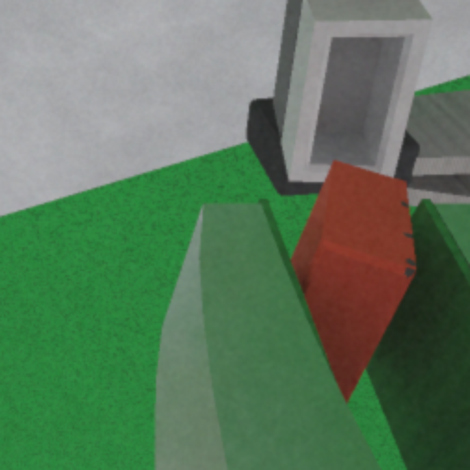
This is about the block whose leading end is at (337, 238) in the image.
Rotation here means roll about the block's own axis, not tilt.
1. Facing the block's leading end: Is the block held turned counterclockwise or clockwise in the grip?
counterclockwise
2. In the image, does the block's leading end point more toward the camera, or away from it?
away
